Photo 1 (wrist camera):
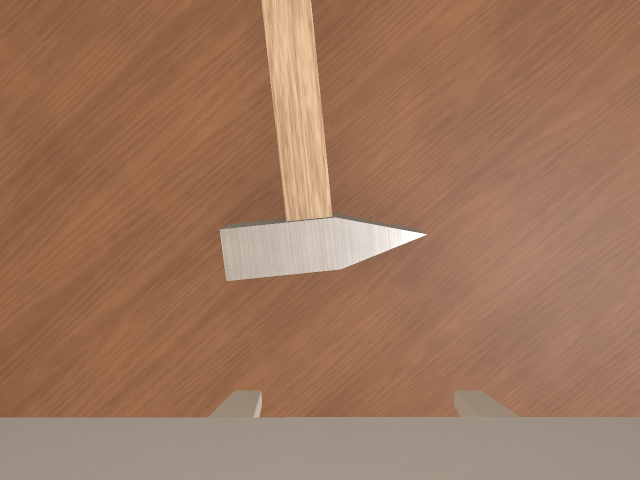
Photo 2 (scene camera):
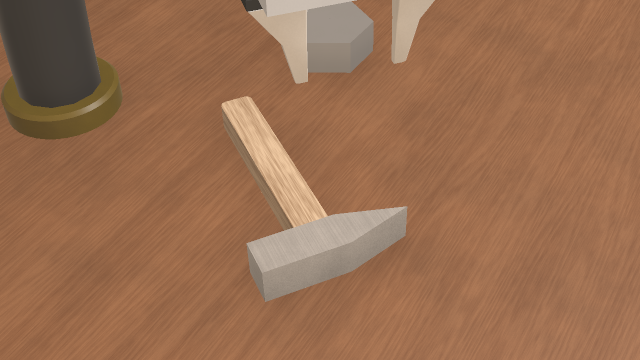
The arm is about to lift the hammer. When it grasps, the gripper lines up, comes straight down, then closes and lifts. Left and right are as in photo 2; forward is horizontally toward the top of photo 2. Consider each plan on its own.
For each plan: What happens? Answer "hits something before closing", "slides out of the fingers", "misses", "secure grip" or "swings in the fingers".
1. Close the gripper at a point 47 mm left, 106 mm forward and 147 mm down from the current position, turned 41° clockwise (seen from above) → hits something before closing
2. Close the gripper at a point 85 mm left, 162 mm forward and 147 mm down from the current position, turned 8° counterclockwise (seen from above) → slides out of the fingers
